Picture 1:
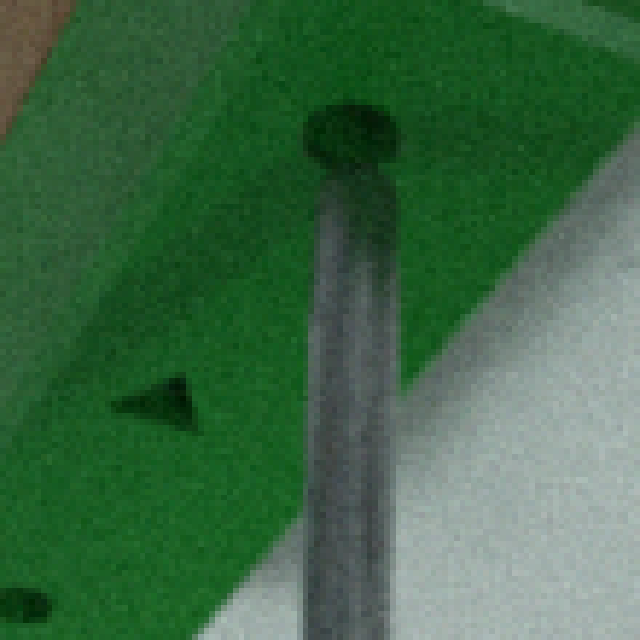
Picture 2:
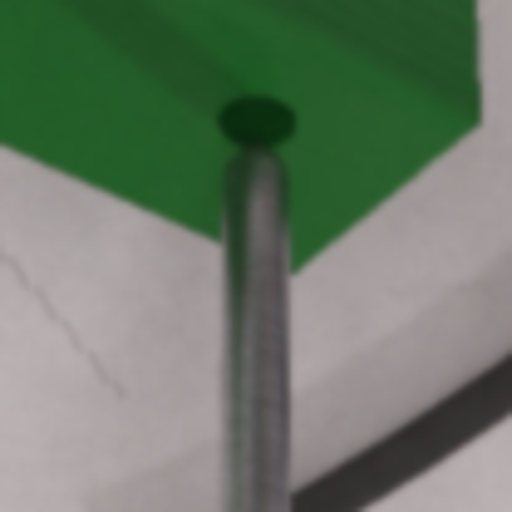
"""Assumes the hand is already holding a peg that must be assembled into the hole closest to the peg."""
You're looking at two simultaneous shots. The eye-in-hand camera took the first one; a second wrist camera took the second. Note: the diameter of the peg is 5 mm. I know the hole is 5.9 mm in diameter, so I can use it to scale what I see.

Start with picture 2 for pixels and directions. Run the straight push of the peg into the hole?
Yes. It's lined up and straight, so guide it straight in.
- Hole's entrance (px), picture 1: [351, 139]
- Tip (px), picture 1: [357, 172]
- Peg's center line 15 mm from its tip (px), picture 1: [352, 391]
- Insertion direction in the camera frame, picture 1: [0.01, -0.93, 0.37]
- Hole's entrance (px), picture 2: [256, 124]
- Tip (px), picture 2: [255, 153]
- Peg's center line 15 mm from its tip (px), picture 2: [255, 326]
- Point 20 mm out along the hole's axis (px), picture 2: [254, 355]
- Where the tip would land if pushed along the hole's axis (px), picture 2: [256, 127]
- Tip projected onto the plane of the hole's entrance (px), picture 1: [358, 139]
